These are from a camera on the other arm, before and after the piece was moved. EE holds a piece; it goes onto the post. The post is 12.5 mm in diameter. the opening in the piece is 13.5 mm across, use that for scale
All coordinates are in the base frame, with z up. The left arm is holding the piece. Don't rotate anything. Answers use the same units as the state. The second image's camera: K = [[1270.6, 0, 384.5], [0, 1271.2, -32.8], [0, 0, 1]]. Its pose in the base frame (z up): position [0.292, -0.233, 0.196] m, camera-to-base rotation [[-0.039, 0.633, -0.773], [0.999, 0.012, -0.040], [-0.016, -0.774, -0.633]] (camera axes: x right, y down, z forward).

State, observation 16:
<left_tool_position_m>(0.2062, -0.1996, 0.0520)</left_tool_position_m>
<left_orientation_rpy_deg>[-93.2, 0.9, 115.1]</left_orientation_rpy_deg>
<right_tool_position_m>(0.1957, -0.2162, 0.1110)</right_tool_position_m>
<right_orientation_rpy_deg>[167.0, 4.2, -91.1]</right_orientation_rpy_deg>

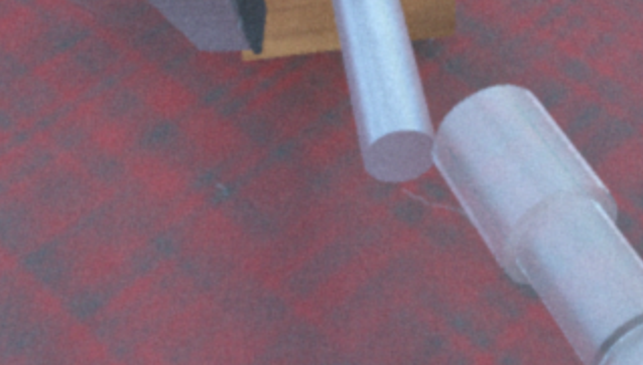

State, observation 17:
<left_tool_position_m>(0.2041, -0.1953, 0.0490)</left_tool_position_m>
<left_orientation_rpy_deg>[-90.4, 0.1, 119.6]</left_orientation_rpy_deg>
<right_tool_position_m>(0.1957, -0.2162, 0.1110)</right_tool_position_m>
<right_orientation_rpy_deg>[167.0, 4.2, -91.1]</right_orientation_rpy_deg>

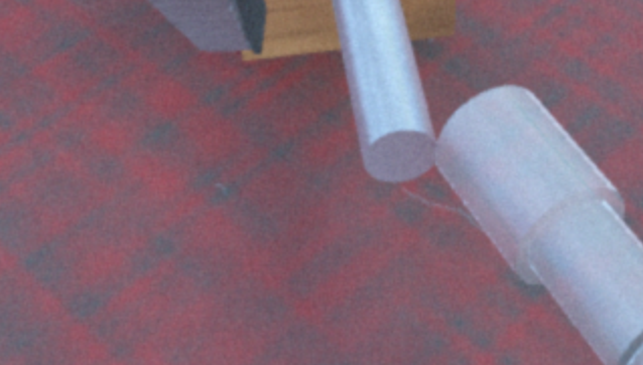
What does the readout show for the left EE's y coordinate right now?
-0.1953
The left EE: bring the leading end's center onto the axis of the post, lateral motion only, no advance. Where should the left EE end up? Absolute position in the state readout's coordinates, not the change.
(0.2066, -0.2080, 0.0404)
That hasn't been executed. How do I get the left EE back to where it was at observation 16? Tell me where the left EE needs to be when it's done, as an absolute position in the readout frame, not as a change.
(0.2062, -0.1996, 0.0520)
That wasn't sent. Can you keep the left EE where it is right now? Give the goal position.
(0.2041, -0.1953, 0.0490)
